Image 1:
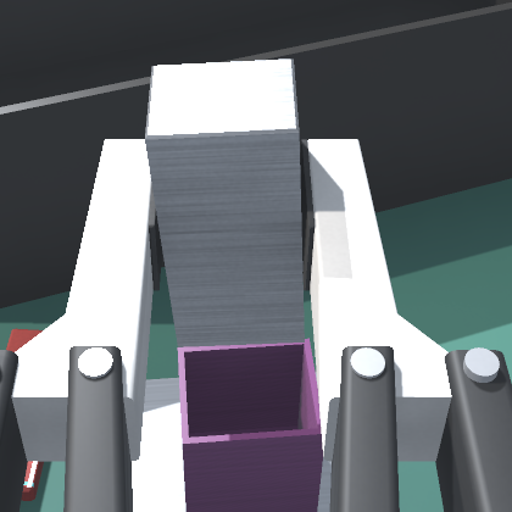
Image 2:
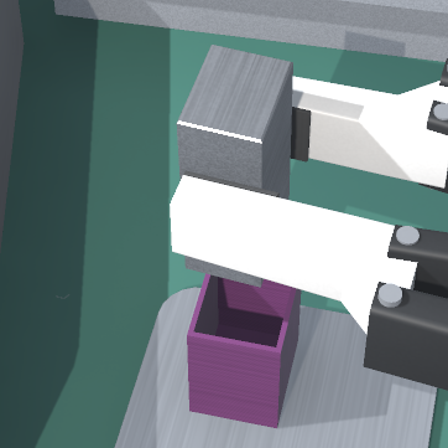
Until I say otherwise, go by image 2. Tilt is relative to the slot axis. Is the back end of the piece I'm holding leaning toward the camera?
Yes.
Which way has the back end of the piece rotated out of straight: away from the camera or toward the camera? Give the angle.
Toward the camera, 3.6°
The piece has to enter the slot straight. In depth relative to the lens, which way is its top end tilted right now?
Toward the lens
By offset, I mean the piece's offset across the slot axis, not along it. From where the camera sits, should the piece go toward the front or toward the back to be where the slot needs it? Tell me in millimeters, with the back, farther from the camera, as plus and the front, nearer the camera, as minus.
+1.2 mm
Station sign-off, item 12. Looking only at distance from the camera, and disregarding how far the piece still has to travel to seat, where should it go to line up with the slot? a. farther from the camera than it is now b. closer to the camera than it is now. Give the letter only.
a
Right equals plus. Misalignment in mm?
-2.1 mm
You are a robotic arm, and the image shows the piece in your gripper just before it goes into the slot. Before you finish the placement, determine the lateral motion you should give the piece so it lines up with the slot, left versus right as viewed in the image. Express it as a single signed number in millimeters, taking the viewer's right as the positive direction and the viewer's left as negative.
+2.1 mm
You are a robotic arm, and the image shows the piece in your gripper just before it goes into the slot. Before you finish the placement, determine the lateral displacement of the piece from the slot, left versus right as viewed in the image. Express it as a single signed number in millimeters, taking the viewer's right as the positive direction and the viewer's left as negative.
-2.1 mm
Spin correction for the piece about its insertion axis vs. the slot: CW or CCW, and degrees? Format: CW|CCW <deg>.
CCW 4.6
